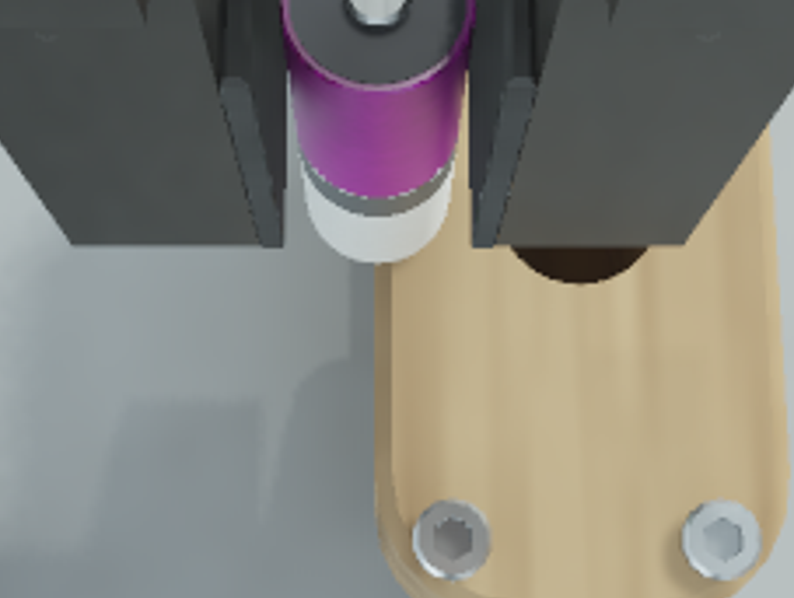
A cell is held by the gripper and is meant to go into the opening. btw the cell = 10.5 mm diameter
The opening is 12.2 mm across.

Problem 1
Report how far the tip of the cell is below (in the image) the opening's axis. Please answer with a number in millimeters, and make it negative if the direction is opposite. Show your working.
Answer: Leading end at (377, 194), opening at (577, 202)
Gap along the axis ≈ 0.2 mm
Pushed straight in, it lands at (377, 194)
Its miss has a component of 8.1 px toward the top of the picture
Scale that way ≈ 13.23 px/mm
Offset = 8.1 / 13.23 = 0.6 mm
So: -0.6

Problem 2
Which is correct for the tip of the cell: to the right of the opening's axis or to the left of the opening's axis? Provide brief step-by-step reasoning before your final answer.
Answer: Leading end at (377, 194), opening at (577, 202)
Gap along the axis ≈ 0.2 mm
Pushed straight in, it lands at (377, 194)
Its miss has a component of 200.1 px to the left
Scale that way ≈ 13.56 px/mm
Offset = 200.1 / 13.56 = 14.8 mm
So: left

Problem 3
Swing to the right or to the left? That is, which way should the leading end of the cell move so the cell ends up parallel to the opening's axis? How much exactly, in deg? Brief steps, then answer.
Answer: Leading end at (377, 194)
30 mm back along its center line: (377, 75)
If it were straight, that would be at (377, 77)
The difference has a component of 0.1 px to the left
At about 16.86 px/mm, that's 0.1 / 16.86 = 0.0 mm
Its back end leans asin(0.0 / 30) = 0° that way
So: 0°
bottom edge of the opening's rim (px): (580, 284)
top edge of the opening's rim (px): (575, 123)
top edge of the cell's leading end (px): (377, 128)
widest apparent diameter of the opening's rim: 166 px
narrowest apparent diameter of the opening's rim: 159 px
